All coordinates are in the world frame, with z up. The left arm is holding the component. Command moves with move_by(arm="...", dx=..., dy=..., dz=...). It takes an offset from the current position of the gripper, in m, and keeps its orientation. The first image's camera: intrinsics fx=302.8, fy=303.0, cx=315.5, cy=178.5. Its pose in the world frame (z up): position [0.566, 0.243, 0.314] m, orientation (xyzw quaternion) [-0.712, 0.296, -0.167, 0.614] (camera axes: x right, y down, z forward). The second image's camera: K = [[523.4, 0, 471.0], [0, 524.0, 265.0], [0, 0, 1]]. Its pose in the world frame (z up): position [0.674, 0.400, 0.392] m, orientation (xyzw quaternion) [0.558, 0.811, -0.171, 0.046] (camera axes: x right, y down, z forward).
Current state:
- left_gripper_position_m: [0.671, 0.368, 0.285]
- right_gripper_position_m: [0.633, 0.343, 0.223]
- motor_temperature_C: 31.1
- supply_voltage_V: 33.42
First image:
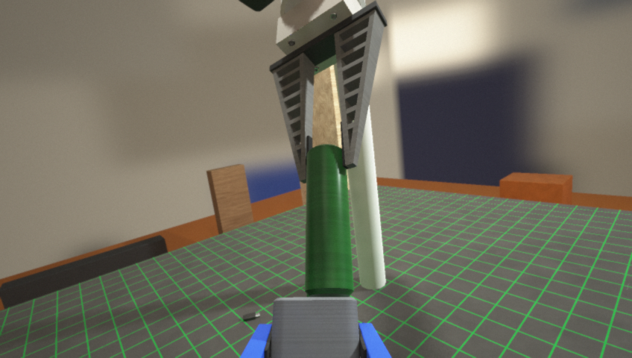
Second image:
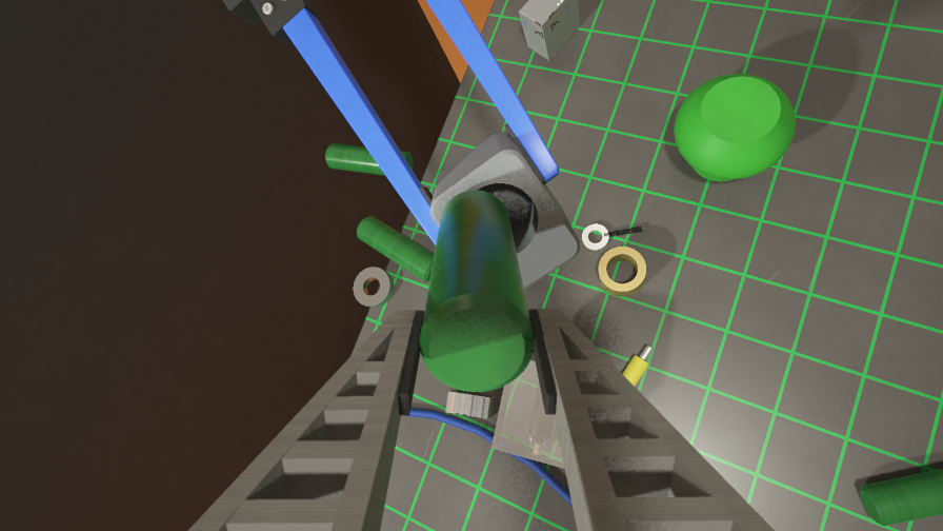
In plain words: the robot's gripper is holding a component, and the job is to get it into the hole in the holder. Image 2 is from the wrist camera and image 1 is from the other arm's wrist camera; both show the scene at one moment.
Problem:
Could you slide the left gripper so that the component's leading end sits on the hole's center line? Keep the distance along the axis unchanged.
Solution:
move_by(arm="left", dx=-0.002, dy=0.007, dz=-0.002)

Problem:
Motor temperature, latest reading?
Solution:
31.1 C

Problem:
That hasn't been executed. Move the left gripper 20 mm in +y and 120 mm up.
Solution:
move_by(arm="left", dx=0.000, dy=0.020, dz=0.120)
